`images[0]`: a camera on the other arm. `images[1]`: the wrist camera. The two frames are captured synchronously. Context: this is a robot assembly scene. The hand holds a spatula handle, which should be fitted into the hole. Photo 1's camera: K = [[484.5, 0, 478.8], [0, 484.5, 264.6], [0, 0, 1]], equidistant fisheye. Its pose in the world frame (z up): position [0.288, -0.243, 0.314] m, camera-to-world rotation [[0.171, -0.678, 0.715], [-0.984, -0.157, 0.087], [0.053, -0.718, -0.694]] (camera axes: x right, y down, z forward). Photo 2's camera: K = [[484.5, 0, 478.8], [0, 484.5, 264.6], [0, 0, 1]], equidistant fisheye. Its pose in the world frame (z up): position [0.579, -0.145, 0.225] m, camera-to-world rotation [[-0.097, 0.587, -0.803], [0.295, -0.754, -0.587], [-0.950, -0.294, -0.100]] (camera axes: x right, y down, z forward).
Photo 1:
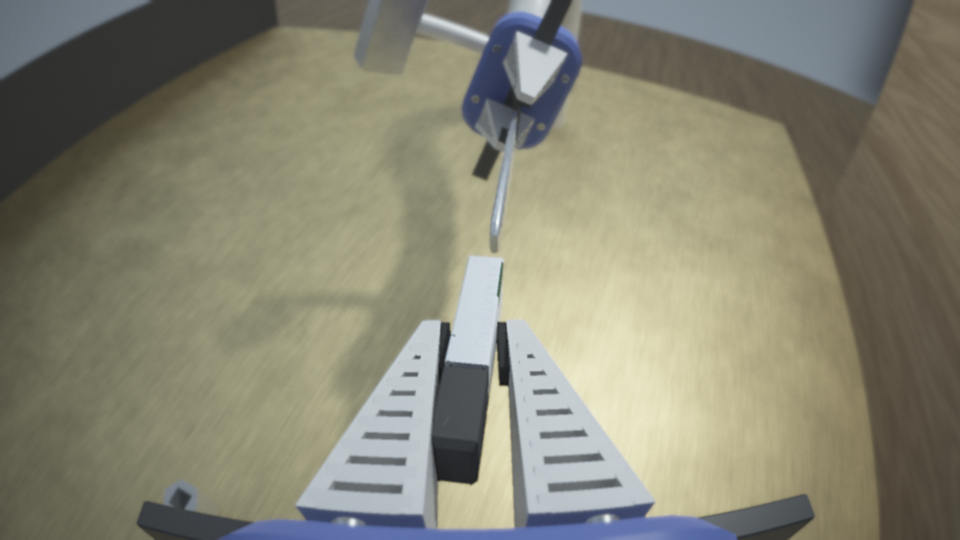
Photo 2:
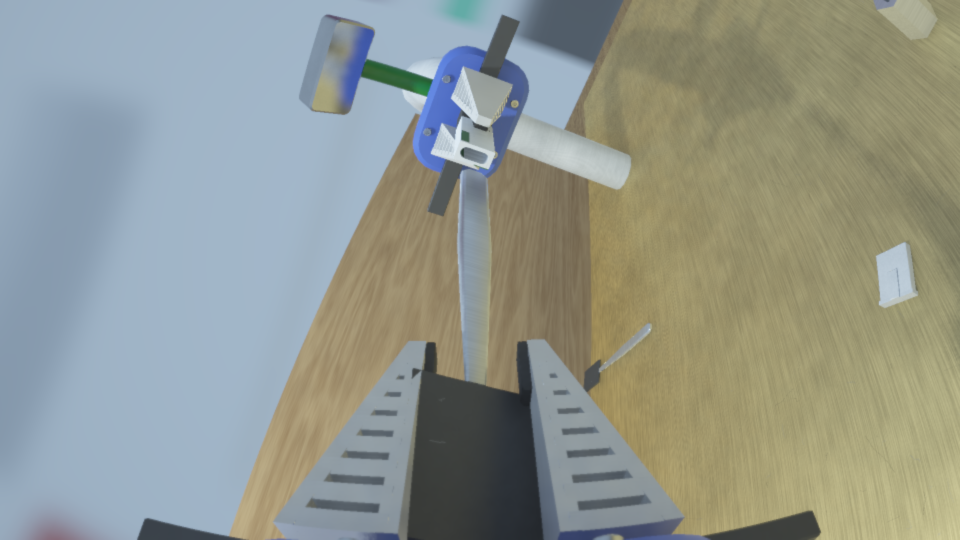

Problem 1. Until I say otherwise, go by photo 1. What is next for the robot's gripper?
It's lined up and straight, so guide it straight in.
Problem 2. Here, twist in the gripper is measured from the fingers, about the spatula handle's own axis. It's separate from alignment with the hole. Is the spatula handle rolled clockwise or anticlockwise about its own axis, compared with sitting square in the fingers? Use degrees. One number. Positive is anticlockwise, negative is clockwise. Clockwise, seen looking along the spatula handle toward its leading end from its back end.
-21
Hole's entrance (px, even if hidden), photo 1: x=485, y=282
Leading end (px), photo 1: x=494, y=244
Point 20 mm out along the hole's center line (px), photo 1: x=493, y=239
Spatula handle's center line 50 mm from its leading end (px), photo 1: x=506, y=169
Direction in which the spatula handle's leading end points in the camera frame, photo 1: [-0.12, 0.61, -0.78]
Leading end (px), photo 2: x=474, y=173
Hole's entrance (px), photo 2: x=474, y=155
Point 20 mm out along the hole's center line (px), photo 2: x=474, y=174
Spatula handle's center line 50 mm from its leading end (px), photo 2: x=474, y=236
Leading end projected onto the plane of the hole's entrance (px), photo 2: x=474, y=156
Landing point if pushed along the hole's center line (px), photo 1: x=487, y=282
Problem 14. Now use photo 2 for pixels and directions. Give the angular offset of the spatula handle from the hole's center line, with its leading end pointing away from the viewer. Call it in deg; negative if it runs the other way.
0
